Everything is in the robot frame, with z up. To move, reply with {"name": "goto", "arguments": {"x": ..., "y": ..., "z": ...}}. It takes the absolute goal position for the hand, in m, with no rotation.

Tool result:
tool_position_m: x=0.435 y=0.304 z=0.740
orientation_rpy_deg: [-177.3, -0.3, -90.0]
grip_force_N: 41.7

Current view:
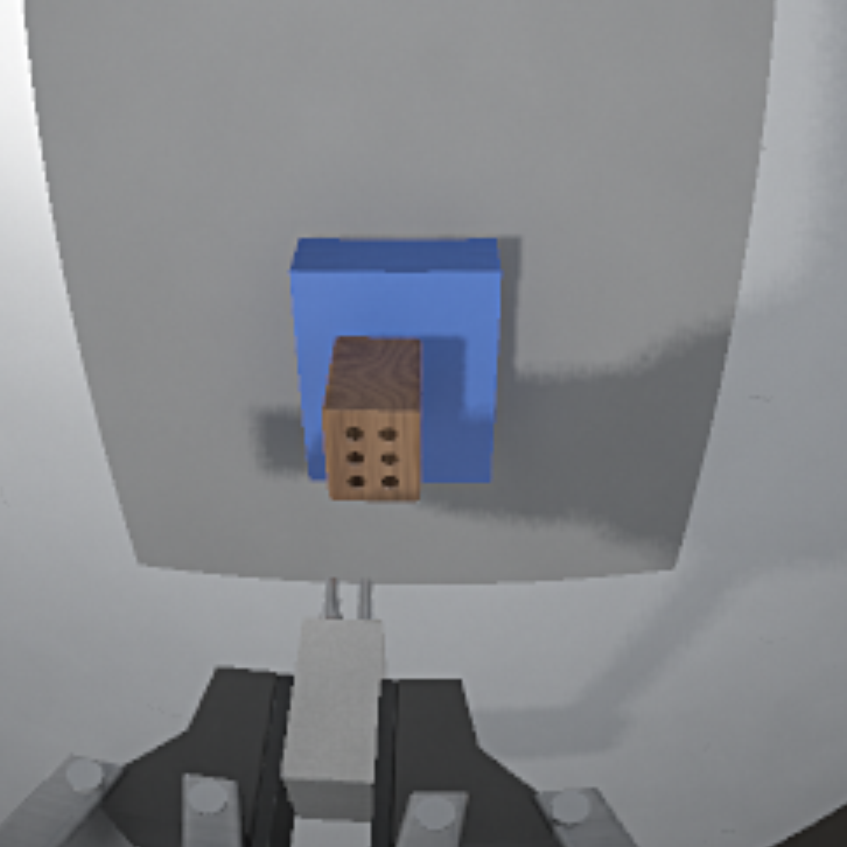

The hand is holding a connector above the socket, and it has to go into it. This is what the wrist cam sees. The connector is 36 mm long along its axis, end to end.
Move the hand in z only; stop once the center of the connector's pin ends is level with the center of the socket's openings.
{"name": "goto", "arguments": {"x": 0.435, "y": 0.304, "z": 0.727}}

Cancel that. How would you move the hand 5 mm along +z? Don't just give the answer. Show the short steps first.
Now at x=0.435 y=0.304 z=0.740
Move by x=0.000 y=0.000 z=0.005
x: 0.435 + 0.000 = 0.435
y: 0.304 + 0.000 = 0.304
z: 0.740 + 0.005 = 0.745
Answer: {"name": "goto", "arguments": {"x": 0.435, "y": 0.304, "z": 0.745}}
